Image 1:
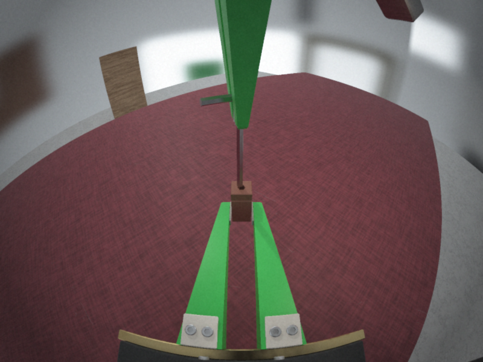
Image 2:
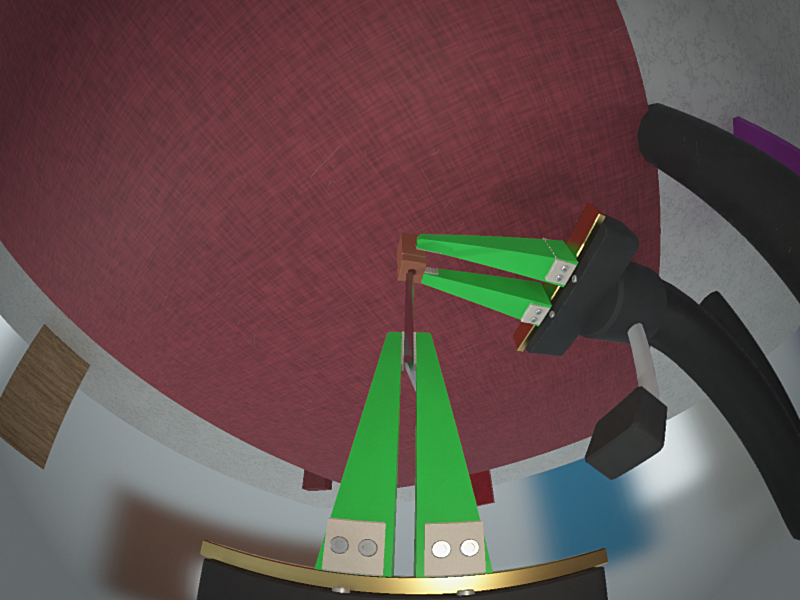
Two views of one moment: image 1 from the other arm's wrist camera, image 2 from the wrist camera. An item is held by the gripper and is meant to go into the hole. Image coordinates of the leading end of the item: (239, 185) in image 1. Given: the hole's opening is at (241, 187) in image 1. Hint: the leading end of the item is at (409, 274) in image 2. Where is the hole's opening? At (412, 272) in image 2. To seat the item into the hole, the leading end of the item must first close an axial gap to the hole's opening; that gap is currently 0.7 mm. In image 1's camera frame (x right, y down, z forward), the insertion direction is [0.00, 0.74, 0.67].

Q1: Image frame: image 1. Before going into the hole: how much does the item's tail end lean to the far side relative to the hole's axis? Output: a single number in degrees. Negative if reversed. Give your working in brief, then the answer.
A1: If it were straight, the item would be seen about 47° from end-on
It's seen about 49° from end-on
Its tail end leans 49 - 47 = 2° to the far side, so its tip points to the near side
=> +2
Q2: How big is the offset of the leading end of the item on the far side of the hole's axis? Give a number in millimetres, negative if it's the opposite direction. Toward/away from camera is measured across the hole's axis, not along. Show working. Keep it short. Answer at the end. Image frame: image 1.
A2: Image 1: tip at (239, 185), hole at (241, 187)
Image 2: tip at (409, 274), hole at (412, 272)
Let g be the gap along the axis, d the offset away from image 1's camera, and s the offset to the right in image 1
s ≈ -1.1 mm
In image 1 it looks 1.3 mm out along the axis: 0.72 g + 0.7 d = 1.3
In image 2 it looks -1.5 mm across the axis (right is positive): -0.96 d + 0.28 s = -1.5
Solving: g = 0.6 mm, d = 1.2 mm
=> +1.2
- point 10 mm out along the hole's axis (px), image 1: (241, 177)
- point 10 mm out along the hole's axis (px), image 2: (412, 283)
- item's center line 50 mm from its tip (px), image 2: (408, 337)
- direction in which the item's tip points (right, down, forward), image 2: [0.03, -0.66, 0.75]
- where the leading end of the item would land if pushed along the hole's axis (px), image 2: (409, 273)
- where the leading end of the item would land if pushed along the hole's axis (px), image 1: (239, 186)
